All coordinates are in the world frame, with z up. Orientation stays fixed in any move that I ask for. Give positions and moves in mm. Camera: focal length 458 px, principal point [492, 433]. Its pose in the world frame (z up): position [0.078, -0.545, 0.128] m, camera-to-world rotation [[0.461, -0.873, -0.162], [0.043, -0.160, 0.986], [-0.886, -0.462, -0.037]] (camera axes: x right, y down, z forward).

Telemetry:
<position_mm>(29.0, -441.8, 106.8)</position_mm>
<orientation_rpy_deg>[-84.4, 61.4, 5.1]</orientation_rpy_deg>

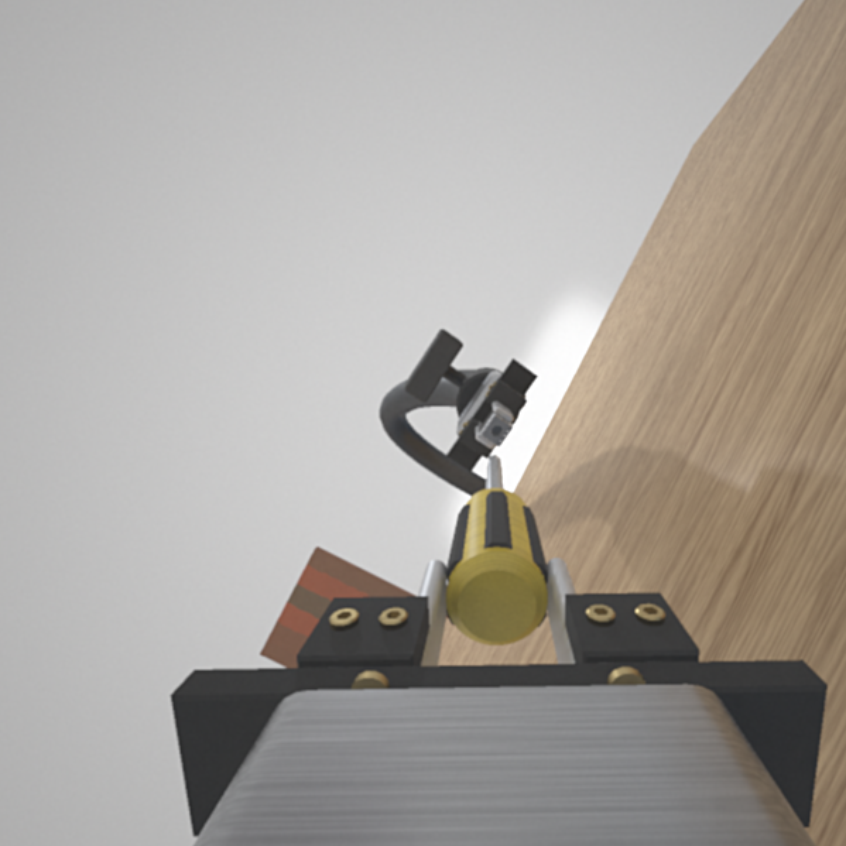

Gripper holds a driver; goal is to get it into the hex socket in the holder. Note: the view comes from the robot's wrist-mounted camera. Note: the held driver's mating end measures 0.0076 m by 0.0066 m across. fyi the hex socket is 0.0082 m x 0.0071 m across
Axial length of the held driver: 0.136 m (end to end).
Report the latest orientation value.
[-84.4, 61.4, 5.1]
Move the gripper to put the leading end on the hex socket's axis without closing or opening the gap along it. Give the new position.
(34.8, -441.6, 104.8)
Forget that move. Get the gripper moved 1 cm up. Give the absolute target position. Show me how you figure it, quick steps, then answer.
Now at (29.0, -441.8, 106.8)
Move by (0.0, 0.0, 10.0)
x: 29.0 + 0.0 = 29.0
y: -441.8 + 0.0 = -441.8
z: 106.8 + 10.0 = 116.8
Answer: (29.0, -441.8, 116.8)
